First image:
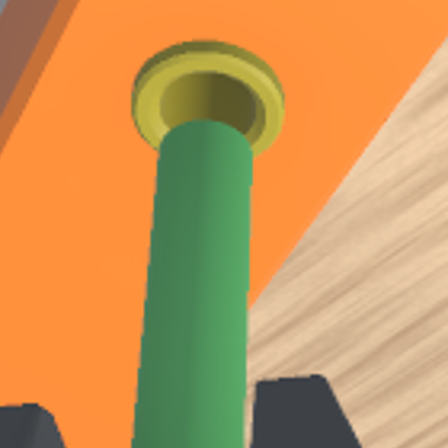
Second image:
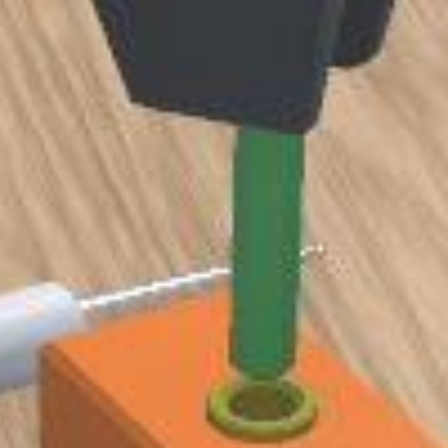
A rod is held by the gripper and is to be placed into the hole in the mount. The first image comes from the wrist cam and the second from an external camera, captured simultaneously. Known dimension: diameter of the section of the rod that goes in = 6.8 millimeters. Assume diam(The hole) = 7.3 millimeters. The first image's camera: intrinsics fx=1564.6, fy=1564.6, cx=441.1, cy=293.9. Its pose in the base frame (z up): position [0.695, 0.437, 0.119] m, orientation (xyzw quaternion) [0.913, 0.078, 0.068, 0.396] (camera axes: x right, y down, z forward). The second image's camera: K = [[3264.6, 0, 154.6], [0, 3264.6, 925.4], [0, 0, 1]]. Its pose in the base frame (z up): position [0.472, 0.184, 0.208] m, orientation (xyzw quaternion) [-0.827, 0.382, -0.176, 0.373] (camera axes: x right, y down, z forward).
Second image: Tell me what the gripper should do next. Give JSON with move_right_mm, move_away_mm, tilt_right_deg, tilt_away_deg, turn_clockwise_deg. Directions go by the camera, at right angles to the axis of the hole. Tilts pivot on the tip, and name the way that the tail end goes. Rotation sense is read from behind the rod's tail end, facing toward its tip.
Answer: {"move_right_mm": 0.1, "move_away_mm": -0.1, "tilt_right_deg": 0, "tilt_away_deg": 0, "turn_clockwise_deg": 0}
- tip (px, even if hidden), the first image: (206, 148)
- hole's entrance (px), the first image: (207, 115)
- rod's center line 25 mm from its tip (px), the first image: (189, 418)
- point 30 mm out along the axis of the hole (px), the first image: (188, 434)
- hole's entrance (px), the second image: (262, 398)
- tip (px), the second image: (262, 365)
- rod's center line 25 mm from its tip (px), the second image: (269, 140)
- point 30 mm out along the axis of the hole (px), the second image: (271, 130)
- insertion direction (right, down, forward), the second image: [-0.01, 0.75, 0.66]
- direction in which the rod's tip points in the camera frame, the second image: [-0.01, 0.75, 0.66]
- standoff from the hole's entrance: 3.8 mm
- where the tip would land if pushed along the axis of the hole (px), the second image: (261, 398)
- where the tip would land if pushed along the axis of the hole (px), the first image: (208, 114)
